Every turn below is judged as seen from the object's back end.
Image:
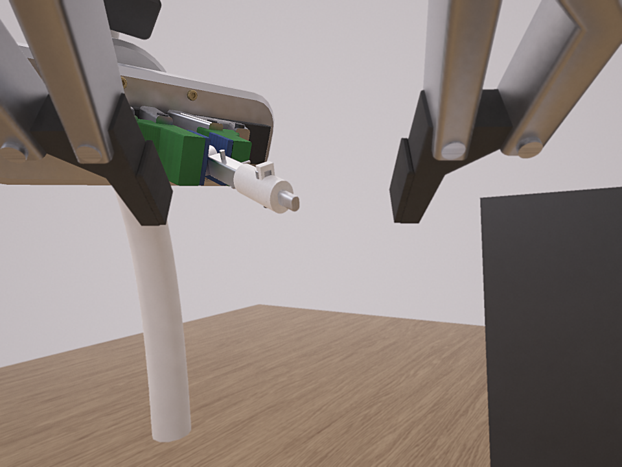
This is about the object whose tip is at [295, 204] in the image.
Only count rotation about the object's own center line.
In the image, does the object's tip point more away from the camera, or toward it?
Toward

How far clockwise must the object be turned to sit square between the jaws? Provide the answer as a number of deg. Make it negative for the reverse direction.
-19

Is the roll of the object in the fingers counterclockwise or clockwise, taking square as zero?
Clockwise
